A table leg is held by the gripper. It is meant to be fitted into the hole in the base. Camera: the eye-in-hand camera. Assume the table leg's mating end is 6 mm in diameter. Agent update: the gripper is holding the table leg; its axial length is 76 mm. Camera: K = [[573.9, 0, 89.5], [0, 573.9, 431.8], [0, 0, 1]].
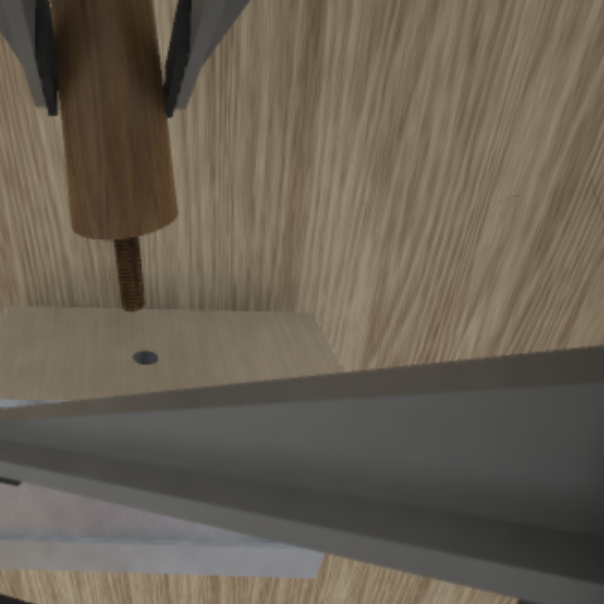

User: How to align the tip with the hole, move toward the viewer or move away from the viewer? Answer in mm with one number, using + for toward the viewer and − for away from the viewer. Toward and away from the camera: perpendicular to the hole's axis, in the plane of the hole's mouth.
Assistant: -9.4
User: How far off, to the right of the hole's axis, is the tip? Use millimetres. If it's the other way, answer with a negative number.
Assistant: -4.1
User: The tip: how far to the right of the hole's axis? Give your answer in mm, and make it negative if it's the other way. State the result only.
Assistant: -4.1
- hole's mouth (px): (145, 357)
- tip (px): (133, 306)
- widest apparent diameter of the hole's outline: 26 px
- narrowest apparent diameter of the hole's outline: 14 px
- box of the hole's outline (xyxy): [132, 350, 158, 364]
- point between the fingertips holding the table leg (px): (110, 91)
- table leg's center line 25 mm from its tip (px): (122, 202)
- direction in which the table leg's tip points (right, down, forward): [0.14, 0.76, 0.64]
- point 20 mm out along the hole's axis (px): (150, 291)
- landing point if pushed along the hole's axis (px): (129, 375)
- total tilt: 9°
